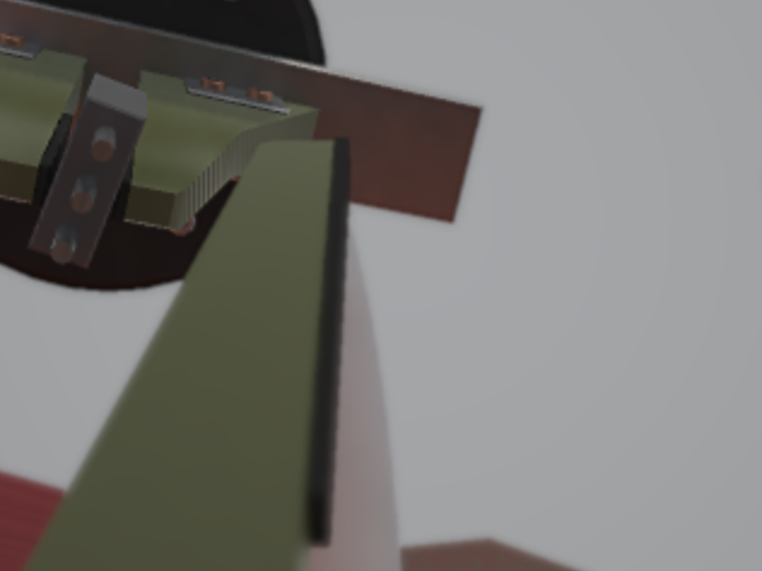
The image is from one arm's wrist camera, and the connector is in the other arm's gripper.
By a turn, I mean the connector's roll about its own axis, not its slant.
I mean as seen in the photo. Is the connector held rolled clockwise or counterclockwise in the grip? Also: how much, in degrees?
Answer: Clockwise, 10°
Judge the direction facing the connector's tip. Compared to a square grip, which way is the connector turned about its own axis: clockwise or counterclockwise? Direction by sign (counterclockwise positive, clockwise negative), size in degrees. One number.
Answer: -10
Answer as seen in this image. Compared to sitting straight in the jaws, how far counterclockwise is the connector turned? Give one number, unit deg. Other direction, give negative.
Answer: -10
